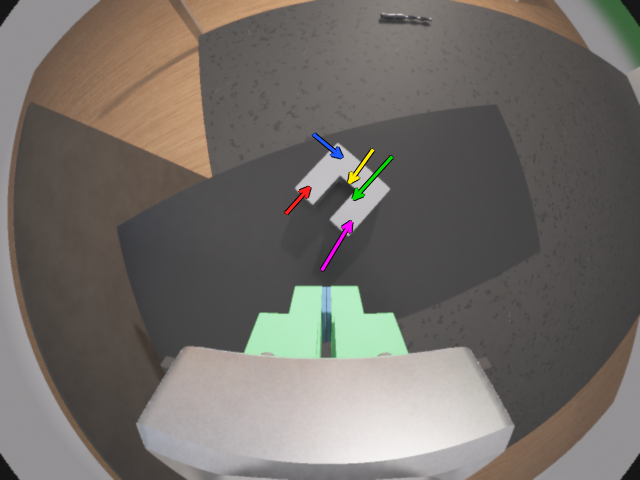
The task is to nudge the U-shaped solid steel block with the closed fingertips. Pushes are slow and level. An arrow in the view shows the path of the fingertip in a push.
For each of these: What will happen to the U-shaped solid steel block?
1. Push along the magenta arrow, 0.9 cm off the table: It slides, and turns counterclockwise by about 20° (seen from above).
